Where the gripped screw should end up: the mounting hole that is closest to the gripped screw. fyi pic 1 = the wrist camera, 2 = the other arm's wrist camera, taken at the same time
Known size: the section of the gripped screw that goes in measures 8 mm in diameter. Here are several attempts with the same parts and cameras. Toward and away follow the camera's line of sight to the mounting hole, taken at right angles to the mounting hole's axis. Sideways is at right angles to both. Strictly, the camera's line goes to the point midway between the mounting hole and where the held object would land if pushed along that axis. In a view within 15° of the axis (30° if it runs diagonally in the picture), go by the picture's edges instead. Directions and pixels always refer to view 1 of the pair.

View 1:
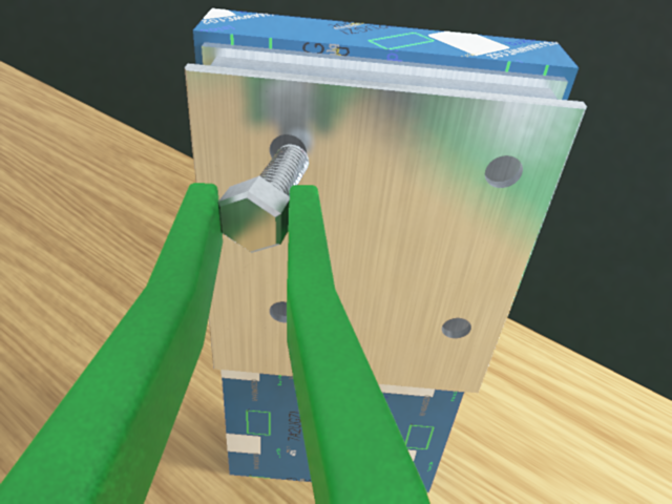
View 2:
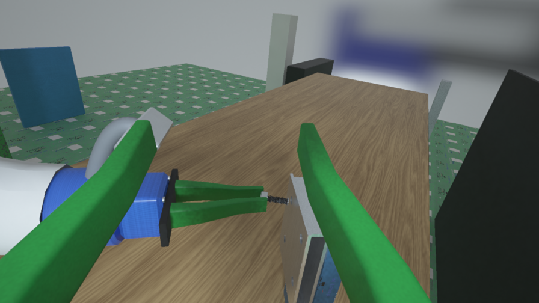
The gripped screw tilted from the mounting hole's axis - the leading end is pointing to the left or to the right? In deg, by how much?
right, 11 degrees
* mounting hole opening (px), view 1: [287, 151]
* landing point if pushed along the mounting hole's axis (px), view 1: [294, 152]

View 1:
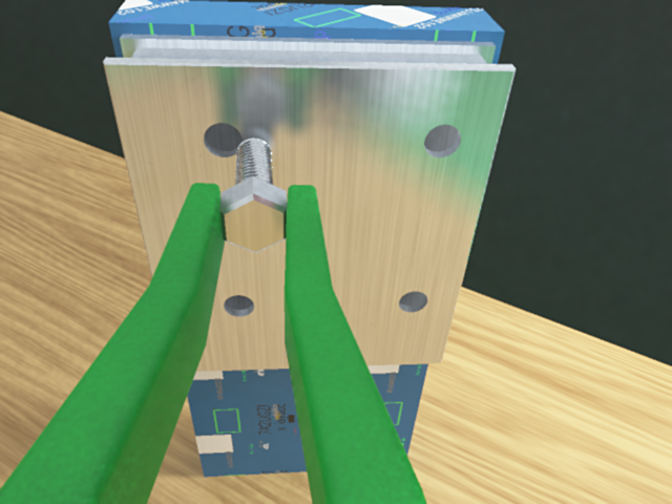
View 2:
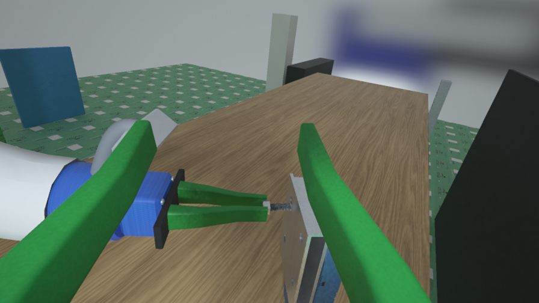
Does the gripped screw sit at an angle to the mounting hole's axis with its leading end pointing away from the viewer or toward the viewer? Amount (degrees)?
0 degrees
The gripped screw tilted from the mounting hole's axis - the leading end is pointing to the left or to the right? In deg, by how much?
left, 3 degrees
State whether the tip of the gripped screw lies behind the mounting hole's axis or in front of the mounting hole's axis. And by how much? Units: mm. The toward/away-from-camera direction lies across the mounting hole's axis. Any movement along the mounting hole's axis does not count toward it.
behind, 1.0 mm
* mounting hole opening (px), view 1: [223, 140]
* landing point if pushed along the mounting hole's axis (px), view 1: [254, 149]

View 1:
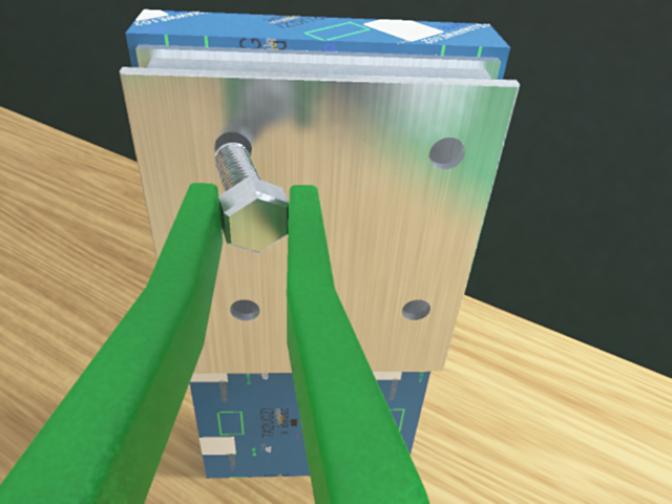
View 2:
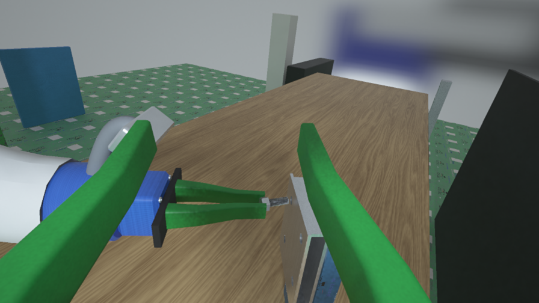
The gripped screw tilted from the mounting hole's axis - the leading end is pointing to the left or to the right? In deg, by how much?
left, 16 degrees
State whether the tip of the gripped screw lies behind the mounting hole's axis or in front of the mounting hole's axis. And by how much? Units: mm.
0.0 mm
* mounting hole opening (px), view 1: [233, 149]
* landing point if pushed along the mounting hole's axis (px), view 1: [233, 149]

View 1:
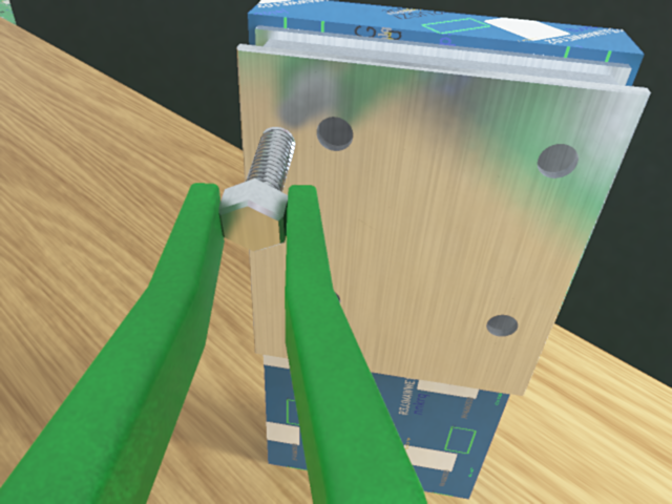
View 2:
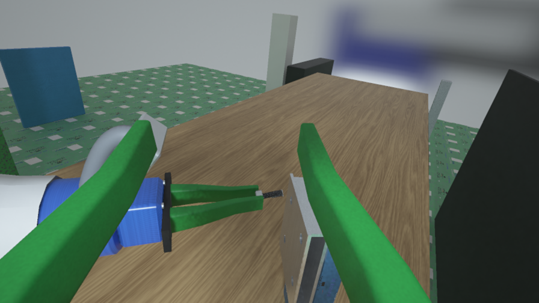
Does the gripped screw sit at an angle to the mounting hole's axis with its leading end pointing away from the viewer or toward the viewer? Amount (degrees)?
toward, 9 degrees
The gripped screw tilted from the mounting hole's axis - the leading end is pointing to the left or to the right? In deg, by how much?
left, 6 degrees
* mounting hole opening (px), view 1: [334, 134]
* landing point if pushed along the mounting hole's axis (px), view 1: [285, 126]

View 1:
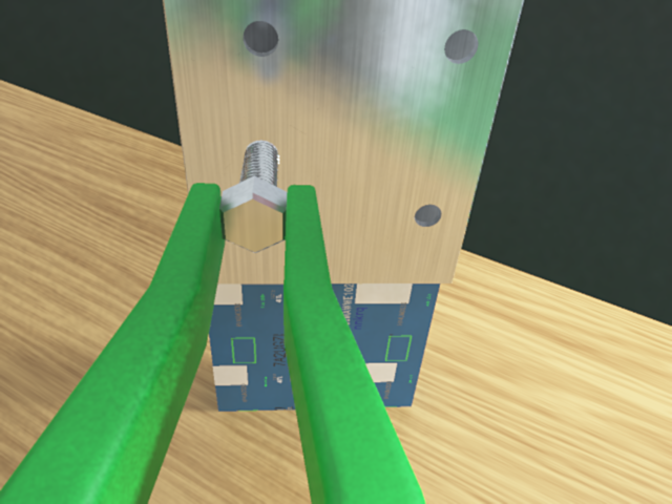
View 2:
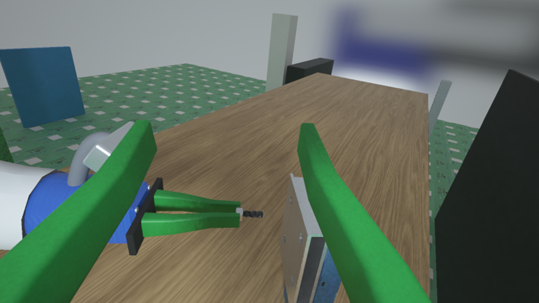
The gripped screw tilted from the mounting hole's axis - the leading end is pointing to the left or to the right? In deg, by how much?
right, 1 degree
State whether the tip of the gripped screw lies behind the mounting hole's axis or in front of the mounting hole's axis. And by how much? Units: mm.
behind, 17.6 mm
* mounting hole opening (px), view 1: [260, 39]
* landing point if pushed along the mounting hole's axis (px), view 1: [265, 106]
